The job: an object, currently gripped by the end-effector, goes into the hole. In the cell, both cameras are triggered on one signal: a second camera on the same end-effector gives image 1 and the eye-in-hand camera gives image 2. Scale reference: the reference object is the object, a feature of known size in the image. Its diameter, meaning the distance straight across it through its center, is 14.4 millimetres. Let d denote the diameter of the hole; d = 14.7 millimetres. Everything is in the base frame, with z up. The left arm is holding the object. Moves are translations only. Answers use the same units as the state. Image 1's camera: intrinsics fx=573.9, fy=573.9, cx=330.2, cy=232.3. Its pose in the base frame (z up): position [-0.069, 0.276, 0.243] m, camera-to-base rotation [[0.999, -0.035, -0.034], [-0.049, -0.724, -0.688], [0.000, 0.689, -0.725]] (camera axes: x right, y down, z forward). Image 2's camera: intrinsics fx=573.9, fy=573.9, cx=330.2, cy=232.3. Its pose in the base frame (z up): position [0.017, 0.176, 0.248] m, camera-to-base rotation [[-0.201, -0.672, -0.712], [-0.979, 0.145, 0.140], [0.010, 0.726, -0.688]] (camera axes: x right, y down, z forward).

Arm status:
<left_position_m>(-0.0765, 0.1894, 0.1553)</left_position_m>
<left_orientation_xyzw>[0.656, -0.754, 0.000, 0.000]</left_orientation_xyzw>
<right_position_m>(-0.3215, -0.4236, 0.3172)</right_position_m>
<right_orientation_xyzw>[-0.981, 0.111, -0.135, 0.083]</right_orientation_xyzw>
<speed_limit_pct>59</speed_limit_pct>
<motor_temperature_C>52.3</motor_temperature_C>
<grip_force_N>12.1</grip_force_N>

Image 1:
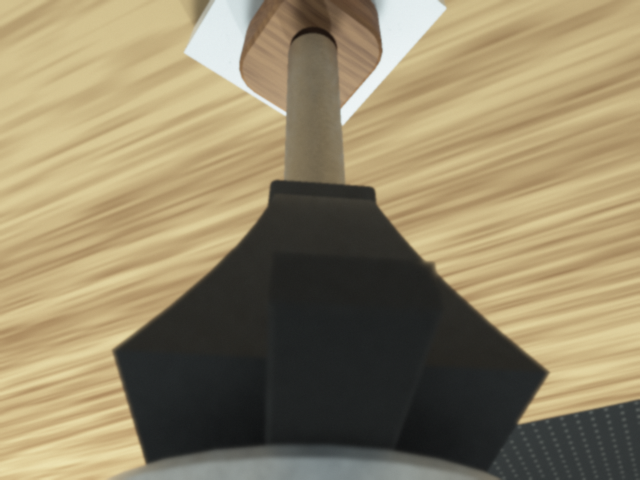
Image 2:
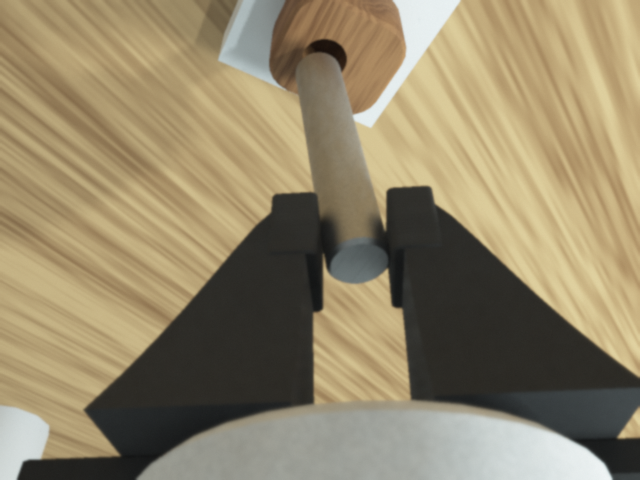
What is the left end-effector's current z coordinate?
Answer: 0.1553
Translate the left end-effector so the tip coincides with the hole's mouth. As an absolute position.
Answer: (-0.0766, 0.1872, 0.1483)
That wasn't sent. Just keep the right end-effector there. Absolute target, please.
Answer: (-0.3215, -0.4236, 0.3172)
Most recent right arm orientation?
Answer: [-0.981, 0.111, -0.135, 0.083]
